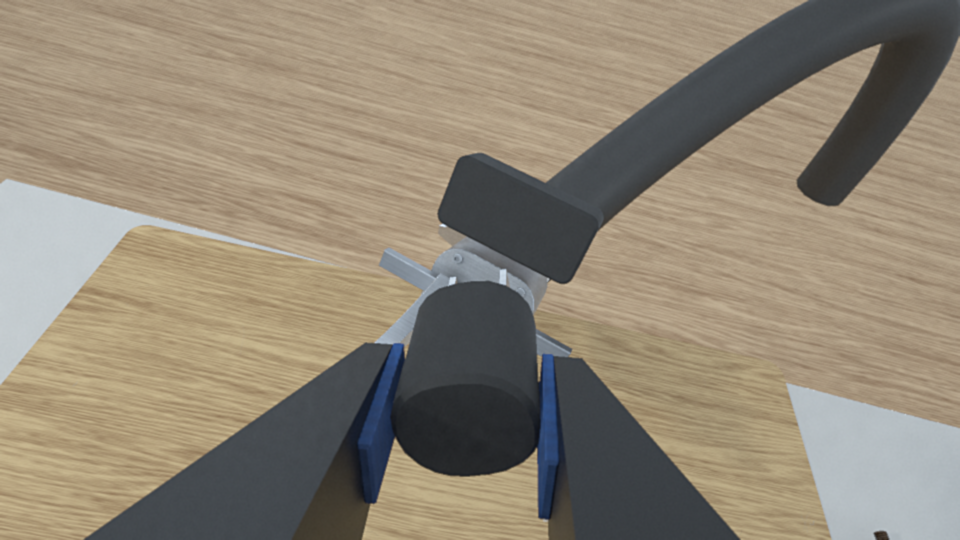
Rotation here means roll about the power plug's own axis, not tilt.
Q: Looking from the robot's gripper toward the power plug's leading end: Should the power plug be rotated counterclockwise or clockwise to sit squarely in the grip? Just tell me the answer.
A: clockwise
